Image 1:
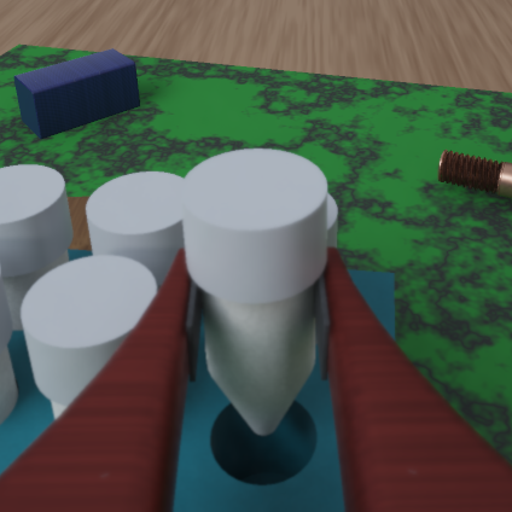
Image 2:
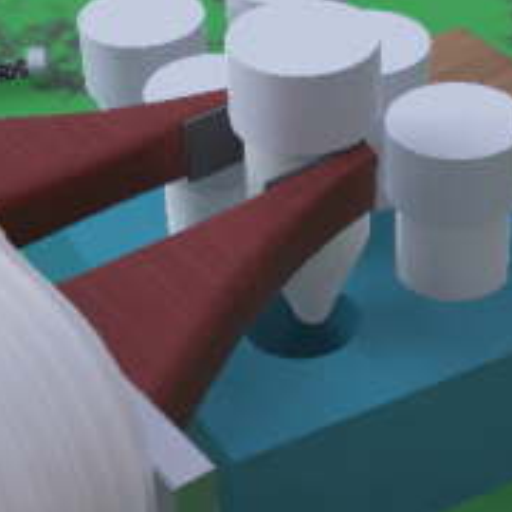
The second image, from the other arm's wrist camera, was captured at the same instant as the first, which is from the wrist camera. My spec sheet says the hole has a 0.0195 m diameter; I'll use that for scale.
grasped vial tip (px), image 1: (263, 424)
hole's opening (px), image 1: (263, 435)
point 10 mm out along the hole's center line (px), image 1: (261, 395)
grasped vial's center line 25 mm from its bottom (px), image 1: (259, 320)
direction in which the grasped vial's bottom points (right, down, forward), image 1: [0.03, 0.91, 0.42]
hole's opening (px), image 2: (301, 320)
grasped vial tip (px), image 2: (312, 314)
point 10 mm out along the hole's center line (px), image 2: (299, 272)
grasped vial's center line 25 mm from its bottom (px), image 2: (308, 189)
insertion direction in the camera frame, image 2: [0.04, 0.81, 0.59]
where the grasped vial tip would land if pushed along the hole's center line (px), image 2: (312, 315)
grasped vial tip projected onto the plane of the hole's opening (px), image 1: (263, 424)
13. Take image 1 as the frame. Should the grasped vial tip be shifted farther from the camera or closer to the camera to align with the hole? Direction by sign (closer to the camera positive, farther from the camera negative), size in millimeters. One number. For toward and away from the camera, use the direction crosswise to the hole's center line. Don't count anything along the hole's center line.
2
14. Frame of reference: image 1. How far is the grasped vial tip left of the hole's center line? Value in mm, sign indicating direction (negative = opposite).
0
